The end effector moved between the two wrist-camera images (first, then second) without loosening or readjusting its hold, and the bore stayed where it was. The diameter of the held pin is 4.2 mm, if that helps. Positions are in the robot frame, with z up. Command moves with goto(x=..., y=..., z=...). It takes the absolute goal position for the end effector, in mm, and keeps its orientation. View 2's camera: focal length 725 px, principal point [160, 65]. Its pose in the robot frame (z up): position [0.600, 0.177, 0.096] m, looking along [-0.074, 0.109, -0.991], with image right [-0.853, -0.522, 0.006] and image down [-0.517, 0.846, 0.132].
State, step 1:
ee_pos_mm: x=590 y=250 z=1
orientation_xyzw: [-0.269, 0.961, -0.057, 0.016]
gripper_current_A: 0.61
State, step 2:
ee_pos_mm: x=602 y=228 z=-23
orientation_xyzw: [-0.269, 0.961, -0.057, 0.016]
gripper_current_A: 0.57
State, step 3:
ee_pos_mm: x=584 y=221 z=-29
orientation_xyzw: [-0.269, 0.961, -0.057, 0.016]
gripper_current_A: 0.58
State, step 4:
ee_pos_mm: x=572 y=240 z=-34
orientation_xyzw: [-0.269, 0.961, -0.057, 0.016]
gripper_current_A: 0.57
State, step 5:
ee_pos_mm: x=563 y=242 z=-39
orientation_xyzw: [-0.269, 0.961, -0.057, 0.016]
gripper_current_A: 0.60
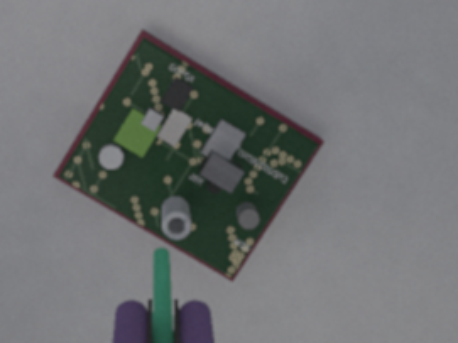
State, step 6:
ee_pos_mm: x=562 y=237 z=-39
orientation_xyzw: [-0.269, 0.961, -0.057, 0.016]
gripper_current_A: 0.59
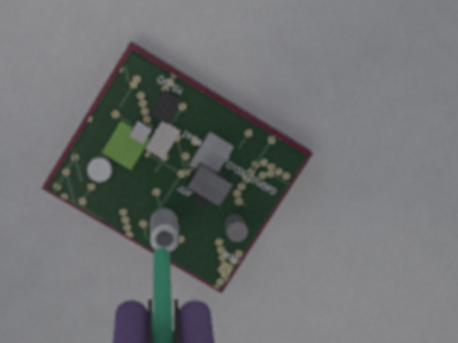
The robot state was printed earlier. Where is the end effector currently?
x=562 y=237 z=-39
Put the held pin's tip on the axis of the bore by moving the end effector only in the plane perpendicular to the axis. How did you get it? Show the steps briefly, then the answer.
Now at x=562 y=237 z=-39
Move by x=0 y=-2 z=0
x: 562 + 0 = 562
y: 237 - 2 = 235
z: -39 + 0 = -39
Answer: goto(x=562, y=235, z=-39)
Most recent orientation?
[-0.269, 0.961, -0.057, 0.016]
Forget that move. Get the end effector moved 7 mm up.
goto(x=562, y=237, z=-32)
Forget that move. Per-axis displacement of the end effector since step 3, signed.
x=-22 y=16 z=-10
